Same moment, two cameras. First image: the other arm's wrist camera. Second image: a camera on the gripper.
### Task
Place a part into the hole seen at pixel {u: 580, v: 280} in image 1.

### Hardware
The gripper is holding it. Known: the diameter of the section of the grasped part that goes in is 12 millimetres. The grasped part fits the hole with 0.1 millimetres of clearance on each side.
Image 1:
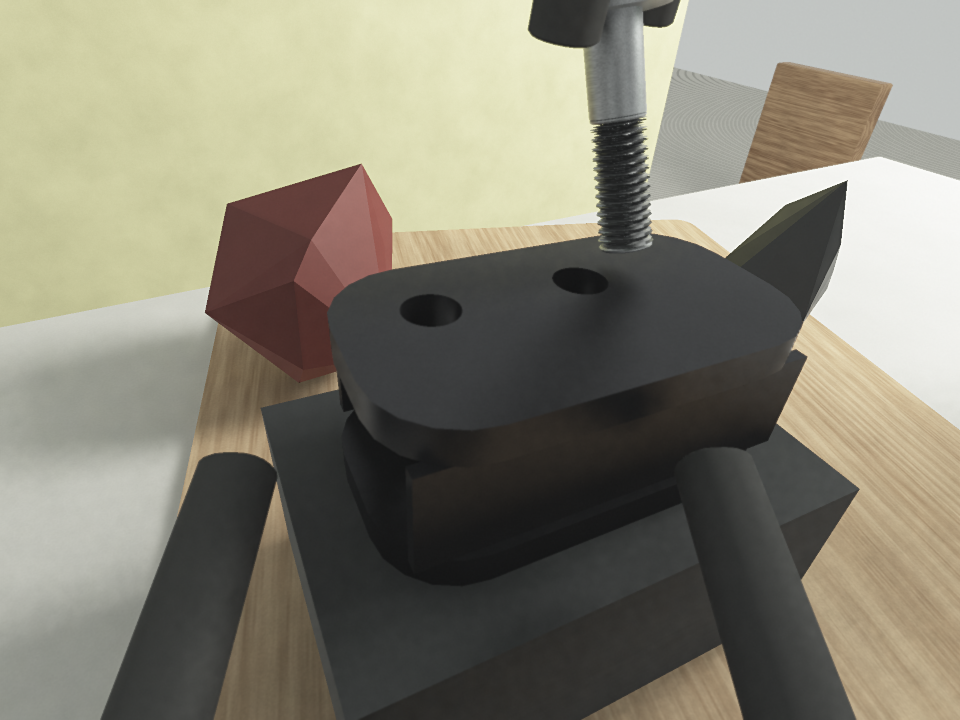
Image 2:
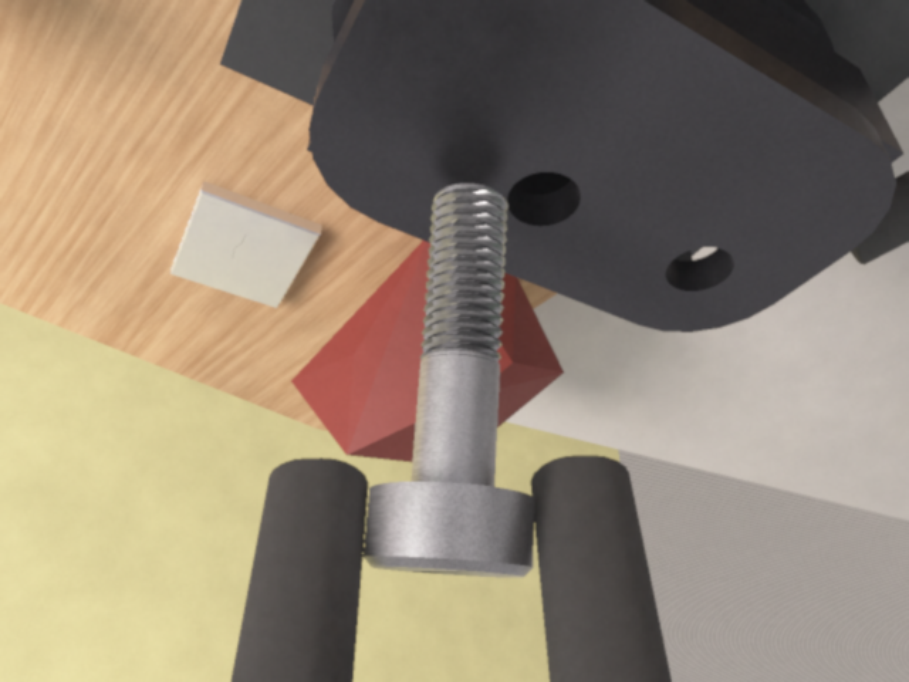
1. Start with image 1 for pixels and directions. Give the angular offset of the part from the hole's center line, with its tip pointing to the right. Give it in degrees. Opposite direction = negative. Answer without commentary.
15.0
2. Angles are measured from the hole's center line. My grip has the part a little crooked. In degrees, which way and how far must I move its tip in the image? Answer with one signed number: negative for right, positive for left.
15.0°
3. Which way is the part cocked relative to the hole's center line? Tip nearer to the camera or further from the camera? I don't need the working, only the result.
Nearer
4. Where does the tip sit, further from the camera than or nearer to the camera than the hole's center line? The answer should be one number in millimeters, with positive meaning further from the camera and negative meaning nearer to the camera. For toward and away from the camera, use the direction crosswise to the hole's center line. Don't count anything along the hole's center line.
10.1
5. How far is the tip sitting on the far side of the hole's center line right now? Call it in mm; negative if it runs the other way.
10.1
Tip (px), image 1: (625, 246)
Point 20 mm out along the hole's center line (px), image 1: (596, 190)
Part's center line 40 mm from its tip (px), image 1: (613, 47)
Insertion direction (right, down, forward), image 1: [-0.05, 0.81, 0.59]
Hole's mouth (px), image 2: (543, 200)
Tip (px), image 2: (470, 201)
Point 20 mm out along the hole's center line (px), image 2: (551, 292)
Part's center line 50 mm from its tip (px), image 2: (450, 525)
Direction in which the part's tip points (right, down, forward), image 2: [0.06, -0.94, 0.32]
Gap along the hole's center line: 5.0 mm
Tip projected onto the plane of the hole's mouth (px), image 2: (470, 179)
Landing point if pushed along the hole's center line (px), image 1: (621, 266)
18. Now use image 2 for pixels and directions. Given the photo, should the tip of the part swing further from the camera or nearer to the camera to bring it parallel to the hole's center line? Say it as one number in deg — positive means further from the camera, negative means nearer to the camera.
16.9
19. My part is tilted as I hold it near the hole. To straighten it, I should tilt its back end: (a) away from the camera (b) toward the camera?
b
